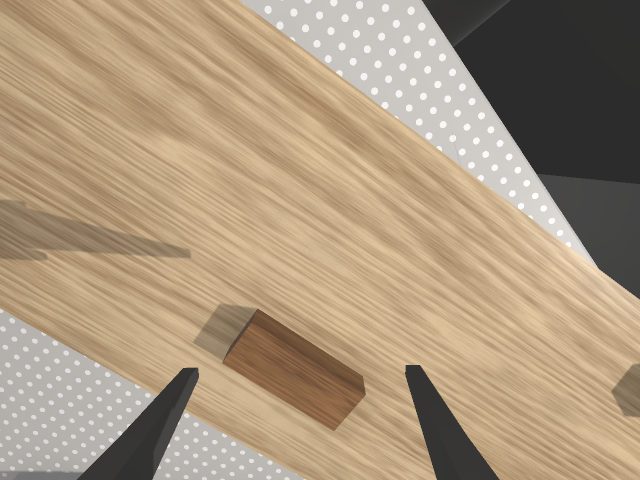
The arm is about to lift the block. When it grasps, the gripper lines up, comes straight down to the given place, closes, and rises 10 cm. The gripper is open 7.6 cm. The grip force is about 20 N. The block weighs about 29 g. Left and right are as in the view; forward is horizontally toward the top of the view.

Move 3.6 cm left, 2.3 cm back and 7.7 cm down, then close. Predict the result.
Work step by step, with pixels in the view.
Open fingertips: (187, 326) and (314, 324)
Their height above the table: 0.9 cm
Way in: clear.
The fingers overlap it by 0.9 cm from their tips.
They meet a corner or a slope.
That's too steep for friction to hold.
Answer: It slips out as the fingers close.

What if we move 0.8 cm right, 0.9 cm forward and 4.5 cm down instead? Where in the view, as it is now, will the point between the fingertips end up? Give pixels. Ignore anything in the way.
(324, 299)
